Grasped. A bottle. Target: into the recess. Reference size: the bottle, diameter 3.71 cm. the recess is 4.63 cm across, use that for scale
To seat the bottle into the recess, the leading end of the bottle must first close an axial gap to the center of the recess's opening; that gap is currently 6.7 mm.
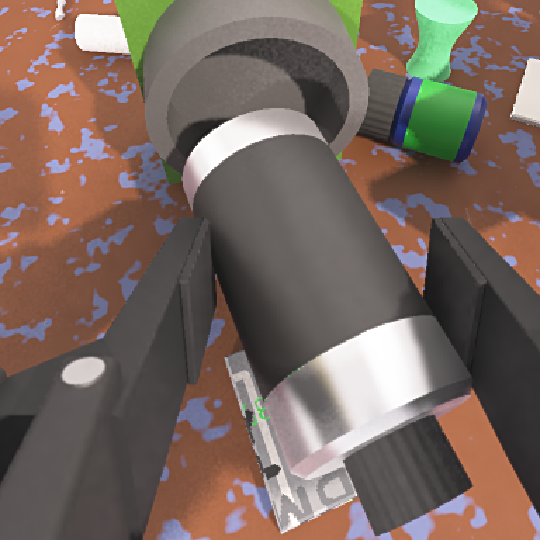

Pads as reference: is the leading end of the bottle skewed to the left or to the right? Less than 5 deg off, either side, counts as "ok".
Left
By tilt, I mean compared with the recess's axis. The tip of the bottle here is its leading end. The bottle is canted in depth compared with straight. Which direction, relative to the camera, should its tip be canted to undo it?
Away from the camera
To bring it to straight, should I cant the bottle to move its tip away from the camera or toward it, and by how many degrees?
Tip away from the camera, 4.1°
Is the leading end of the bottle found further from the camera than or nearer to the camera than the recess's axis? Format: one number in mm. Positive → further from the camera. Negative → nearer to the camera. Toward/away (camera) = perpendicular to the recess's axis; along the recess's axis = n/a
6.7
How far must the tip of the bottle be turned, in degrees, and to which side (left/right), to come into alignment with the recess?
11.5 degrees, right
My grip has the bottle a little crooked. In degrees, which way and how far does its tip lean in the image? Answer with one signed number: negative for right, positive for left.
11.5°
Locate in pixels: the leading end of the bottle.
(251, 159)
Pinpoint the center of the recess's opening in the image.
(260, 118)
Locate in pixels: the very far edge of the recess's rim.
(272, 176)
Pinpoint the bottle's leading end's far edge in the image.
(259, 194)
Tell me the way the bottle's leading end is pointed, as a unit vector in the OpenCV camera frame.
[-0.39, -0.76, 0.52]
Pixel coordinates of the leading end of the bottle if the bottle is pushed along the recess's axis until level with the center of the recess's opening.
(247, 140)
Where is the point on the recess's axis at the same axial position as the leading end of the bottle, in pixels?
(265, 136)
